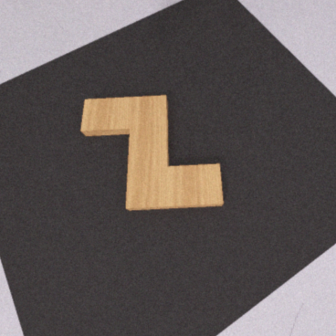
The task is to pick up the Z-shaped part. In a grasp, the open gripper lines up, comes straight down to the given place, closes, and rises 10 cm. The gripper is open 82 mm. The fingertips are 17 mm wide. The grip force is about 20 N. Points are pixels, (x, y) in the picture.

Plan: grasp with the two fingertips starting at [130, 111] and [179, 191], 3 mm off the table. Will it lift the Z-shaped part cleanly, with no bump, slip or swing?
No
